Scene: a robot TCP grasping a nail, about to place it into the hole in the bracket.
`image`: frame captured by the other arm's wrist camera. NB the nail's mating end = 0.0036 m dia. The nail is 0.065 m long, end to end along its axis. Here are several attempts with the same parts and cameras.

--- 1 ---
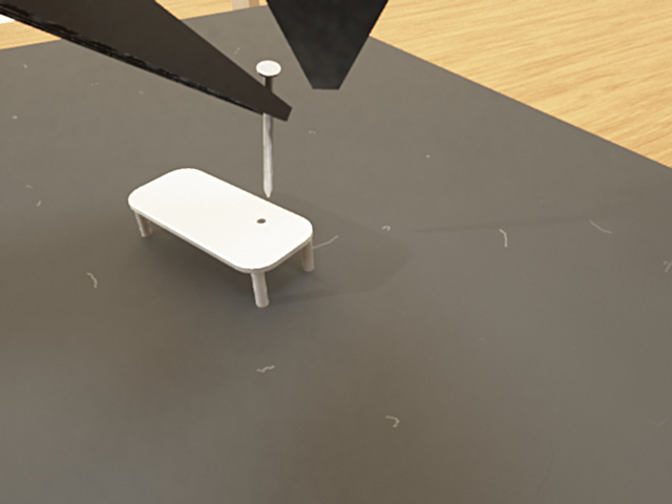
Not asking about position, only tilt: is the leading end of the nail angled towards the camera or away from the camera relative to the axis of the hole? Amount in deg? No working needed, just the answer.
away, 17°

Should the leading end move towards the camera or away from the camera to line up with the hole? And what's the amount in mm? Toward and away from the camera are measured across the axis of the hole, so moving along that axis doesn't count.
towards, 4.3 mm
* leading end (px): (268, 197)

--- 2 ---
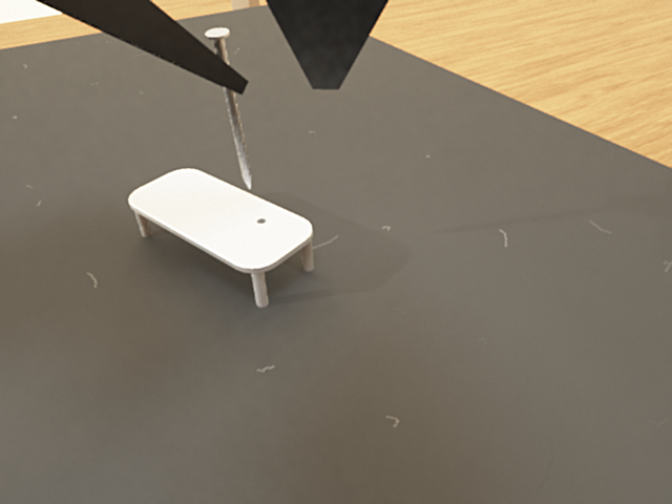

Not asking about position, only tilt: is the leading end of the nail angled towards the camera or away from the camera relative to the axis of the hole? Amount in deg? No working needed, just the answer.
away, 4°
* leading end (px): (249, 188)
